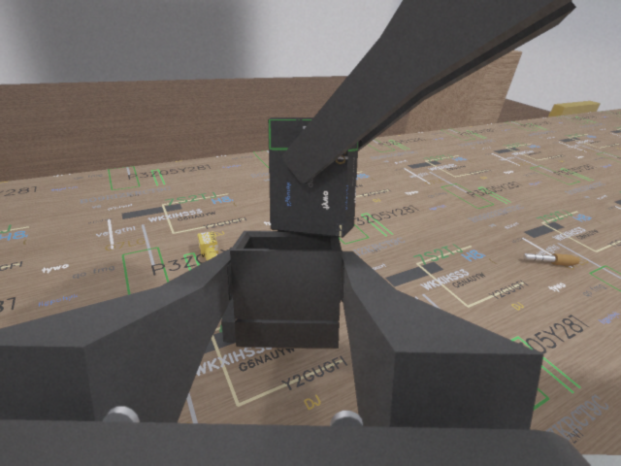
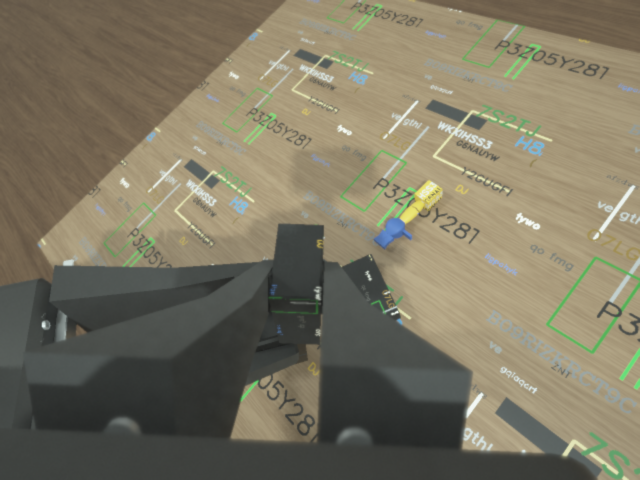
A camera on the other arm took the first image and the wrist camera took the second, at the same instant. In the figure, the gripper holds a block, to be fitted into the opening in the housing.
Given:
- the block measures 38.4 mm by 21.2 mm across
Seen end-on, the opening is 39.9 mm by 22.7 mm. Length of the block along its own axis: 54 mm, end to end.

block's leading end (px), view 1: (313, 229)
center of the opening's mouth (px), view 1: (288, 240)
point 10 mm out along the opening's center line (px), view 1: (288, 219)
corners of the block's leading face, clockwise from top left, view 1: (272, 230), (287, 222), (352, 228), (343, 237)
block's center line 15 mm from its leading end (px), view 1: (313, 200)
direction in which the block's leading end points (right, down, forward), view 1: [-0.01, 0.96, 0.28]
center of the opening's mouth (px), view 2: (267, 301)
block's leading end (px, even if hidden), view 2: (302, 310)
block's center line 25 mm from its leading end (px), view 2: (300, 289)
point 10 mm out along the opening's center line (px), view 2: (264, 293)
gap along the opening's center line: 0.4 mm
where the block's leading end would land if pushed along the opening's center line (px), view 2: (302, 311)
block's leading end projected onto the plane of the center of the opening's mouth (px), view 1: (313, 230)

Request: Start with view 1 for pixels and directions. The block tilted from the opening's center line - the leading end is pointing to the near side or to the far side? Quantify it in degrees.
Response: 1.3° to the near side

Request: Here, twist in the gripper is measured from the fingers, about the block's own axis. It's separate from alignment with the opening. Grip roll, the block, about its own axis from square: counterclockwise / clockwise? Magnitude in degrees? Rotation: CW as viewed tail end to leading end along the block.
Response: 0.0°

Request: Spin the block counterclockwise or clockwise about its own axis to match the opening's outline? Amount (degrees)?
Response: 18.7° counterclockwise

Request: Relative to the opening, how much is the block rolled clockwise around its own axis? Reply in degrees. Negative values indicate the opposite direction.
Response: +18.7

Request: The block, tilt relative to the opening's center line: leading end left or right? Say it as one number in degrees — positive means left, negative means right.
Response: +0.3

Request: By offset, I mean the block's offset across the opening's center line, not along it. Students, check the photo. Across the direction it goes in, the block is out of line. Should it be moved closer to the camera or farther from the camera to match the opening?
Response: Closer
